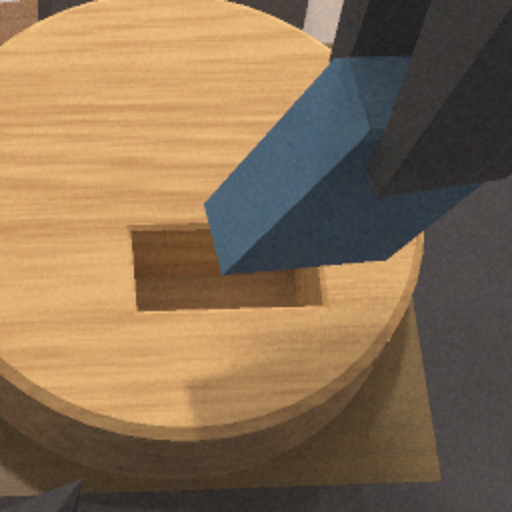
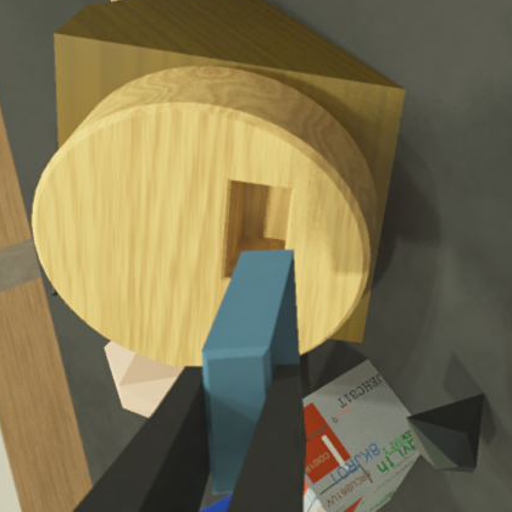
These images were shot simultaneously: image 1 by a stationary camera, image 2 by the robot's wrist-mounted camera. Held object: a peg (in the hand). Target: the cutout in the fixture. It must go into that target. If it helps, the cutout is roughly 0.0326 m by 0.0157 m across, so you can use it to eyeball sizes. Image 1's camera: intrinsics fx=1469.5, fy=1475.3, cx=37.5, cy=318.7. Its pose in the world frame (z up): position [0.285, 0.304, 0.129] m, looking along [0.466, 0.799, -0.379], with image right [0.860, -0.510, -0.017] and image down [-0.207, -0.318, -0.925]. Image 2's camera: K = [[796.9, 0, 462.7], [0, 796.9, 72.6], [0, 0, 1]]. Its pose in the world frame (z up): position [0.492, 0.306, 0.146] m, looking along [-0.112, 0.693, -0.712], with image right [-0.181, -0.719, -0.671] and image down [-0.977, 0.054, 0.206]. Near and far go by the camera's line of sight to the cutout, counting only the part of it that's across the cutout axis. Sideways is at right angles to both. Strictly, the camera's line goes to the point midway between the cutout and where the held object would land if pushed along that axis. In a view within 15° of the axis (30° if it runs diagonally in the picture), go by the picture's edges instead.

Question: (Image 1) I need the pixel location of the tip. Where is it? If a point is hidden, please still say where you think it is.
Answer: (293, 235)
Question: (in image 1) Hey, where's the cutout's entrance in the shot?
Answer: (226, 266)
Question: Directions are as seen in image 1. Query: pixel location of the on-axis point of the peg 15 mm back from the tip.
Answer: (338, 193)
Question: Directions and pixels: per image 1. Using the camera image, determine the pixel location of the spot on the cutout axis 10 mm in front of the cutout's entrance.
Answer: (234, 240)
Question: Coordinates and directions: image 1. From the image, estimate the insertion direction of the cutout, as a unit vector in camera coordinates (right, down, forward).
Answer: [-0.01, 0.41, 0.91]
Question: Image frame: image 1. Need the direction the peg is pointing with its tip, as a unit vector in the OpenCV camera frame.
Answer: [-0.29, 0.36, 0.89]
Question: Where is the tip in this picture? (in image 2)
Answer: (272, 306)
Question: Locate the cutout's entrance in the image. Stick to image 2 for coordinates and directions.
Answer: (256, 236)
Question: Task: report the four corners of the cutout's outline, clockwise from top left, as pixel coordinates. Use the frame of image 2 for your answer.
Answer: (230, 181), (291, 190), (280, 286), (223, 278)
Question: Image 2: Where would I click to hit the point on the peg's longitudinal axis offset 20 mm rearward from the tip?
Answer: (259, 351)
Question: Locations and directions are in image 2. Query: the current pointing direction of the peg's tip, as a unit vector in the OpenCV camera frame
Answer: [-0.11, -0.19, 0.98]
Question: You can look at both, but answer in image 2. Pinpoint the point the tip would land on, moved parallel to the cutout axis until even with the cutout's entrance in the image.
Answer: (295, 225)
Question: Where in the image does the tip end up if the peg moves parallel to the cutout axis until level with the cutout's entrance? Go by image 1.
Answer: (262, 317)
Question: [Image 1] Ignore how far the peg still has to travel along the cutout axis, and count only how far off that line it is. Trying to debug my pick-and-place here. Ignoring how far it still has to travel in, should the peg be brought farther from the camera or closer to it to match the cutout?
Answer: Farther
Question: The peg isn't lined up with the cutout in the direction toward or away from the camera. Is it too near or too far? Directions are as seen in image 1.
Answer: Too near
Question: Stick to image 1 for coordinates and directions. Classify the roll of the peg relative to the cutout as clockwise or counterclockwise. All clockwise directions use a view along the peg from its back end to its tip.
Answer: Counterclockwise
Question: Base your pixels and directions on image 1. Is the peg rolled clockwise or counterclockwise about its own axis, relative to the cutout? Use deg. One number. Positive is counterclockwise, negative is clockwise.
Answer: 10
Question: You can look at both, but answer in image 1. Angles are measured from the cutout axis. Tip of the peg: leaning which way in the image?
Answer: Left
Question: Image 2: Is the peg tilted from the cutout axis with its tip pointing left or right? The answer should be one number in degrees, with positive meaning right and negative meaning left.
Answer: 0
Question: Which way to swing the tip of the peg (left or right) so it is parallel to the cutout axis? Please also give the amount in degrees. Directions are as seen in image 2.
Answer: 0°
